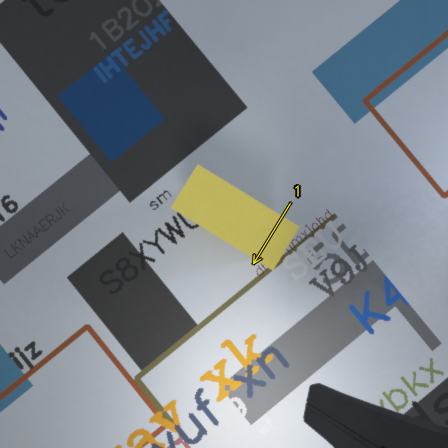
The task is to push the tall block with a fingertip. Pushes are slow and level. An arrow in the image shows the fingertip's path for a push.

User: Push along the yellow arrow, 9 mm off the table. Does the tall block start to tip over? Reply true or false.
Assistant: false
